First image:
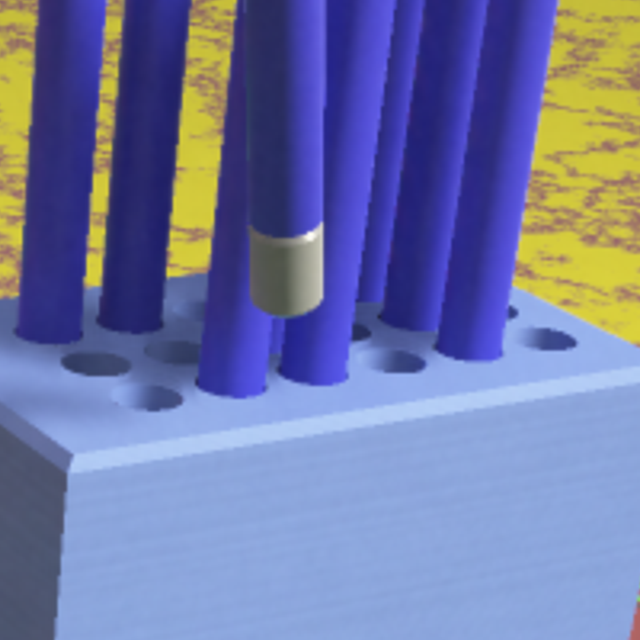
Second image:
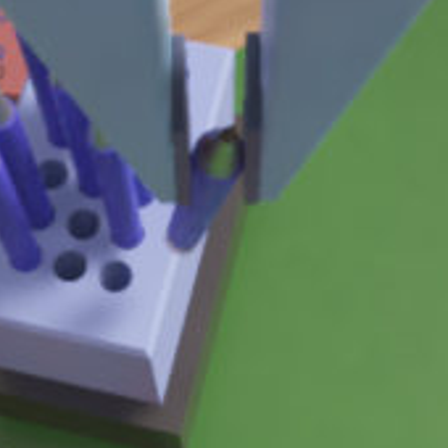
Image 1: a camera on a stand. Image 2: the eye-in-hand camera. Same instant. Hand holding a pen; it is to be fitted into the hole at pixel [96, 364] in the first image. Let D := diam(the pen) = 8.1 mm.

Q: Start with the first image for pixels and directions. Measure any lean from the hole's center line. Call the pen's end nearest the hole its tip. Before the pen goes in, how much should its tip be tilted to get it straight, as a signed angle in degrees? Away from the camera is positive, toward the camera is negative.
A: -16°

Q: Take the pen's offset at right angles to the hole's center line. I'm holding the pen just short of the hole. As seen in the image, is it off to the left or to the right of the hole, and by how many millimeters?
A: To the right, 21.3 mm

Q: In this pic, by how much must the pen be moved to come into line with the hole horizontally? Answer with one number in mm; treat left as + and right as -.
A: +21.3 mm

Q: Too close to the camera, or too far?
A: Too close.

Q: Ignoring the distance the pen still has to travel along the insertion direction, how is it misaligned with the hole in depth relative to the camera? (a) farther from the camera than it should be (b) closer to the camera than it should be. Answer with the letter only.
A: b

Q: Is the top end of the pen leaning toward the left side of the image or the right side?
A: Left side
